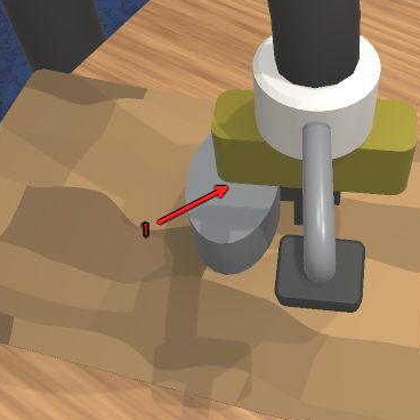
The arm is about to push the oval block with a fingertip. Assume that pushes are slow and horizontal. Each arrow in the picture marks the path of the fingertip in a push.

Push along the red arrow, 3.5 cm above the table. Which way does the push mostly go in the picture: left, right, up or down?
right

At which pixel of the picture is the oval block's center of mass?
(235, 195)

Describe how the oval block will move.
It slides along with almost no turn.
